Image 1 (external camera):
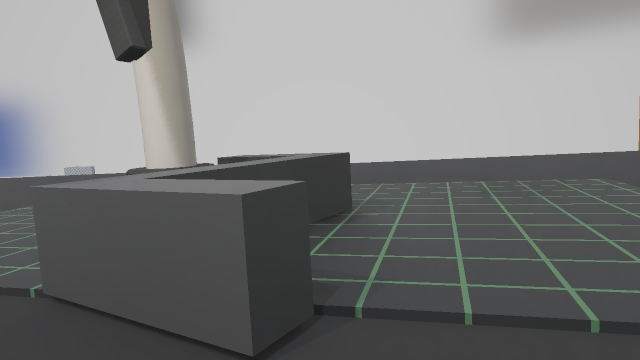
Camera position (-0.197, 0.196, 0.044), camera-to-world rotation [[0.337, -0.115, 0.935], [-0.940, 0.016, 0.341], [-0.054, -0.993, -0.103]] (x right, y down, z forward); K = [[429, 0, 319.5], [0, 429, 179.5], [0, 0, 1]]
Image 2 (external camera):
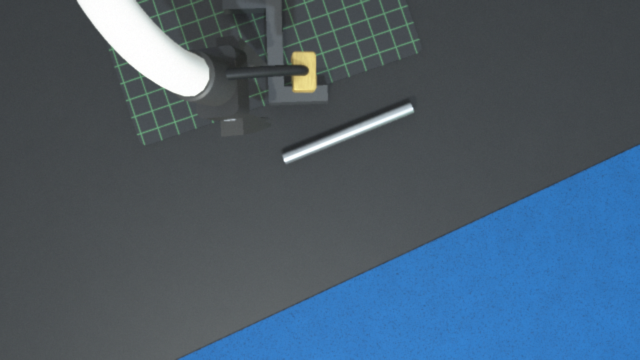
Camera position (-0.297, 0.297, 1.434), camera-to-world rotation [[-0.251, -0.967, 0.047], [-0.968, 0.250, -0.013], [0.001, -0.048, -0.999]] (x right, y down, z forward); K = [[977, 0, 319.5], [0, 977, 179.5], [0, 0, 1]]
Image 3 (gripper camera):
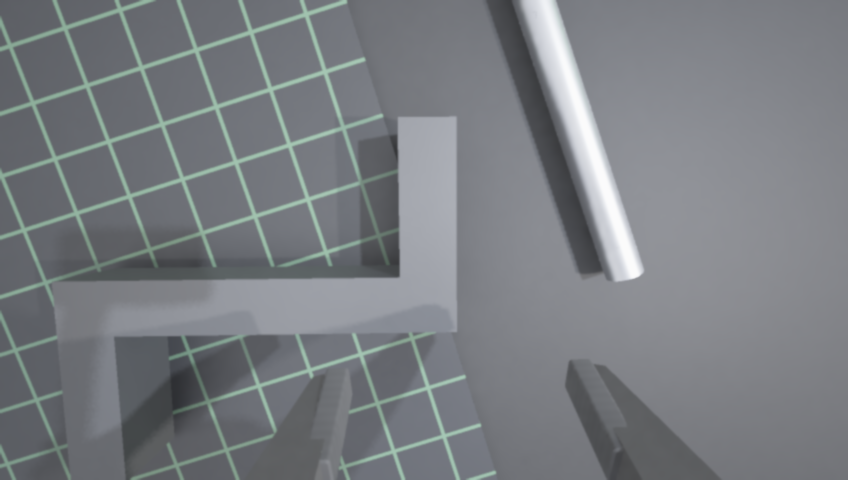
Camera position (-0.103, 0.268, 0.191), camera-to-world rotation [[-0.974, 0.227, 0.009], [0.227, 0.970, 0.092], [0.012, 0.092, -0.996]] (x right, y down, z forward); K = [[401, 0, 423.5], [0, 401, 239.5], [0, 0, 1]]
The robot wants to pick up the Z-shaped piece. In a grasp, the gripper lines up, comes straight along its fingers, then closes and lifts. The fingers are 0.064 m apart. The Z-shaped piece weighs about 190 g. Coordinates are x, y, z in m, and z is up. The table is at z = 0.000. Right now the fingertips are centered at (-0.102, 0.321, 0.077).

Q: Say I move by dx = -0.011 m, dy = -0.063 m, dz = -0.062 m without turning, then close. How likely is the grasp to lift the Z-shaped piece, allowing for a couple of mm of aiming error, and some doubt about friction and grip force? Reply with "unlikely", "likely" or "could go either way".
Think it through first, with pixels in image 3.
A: Open fingertips: (363, 177) and (510, 172)
Their height above the table: 0.014 m
Way in: clear.
The fingers overlap it by 0.021 m from their tips.
Width at the pads: 0.022 m
Once gripped, the pads press on it head-on.
Weight: about 190 g
Center of mass: (271, 297)
The pads can hold that.
Answer: likely

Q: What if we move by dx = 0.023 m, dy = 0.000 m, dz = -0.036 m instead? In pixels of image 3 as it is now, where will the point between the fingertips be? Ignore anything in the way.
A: (392, 350)

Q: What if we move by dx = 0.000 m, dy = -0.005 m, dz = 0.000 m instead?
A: (454, 360)

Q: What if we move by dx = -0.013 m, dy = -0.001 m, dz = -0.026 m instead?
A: (486, 335)

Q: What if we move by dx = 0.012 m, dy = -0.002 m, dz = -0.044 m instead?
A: (417, 331)

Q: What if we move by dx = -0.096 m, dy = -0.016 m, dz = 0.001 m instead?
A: (772, 253)

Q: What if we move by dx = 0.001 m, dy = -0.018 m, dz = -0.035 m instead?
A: (435, 293)

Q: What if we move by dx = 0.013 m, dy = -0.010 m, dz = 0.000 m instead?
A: (408, 355)
